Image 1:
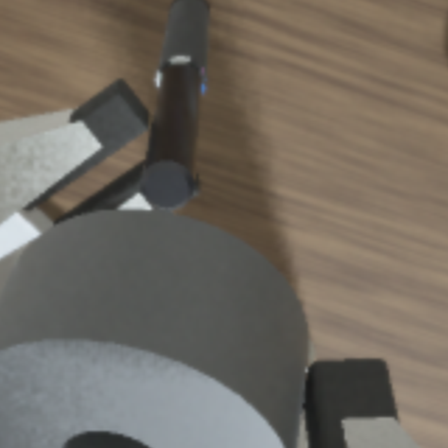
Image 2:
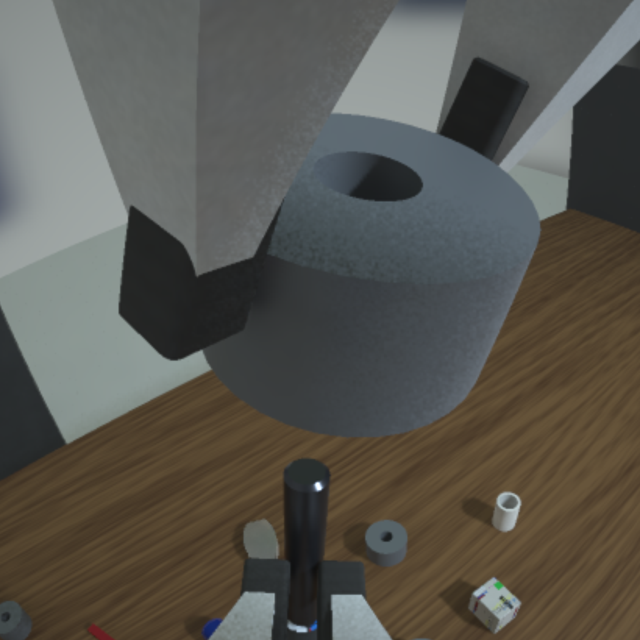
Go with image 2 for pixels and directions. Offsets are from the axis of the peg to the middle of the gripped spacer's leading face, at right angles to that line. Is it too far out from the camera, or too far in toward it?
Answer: Too far in toward the camera, 2.5 mm.
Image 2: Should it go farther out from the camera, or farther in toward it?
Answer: Farther out from the camera, 2.5 mm.
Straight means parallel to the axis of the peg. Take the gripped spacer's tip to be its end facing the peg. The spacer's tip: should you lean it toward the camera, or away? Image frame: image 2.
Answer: toward
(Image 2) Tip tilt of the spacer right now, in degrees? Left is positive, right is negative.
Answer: +4°
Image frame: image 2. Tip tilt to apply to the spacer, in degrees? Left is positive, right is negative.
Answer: -4°
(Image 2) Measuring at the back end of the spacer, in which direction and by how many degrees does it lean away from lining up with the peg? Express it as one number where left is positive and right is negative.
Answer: -4°
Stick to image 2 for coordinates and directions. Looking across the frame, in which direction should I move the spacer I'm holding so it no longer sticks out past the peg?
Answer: To the left.
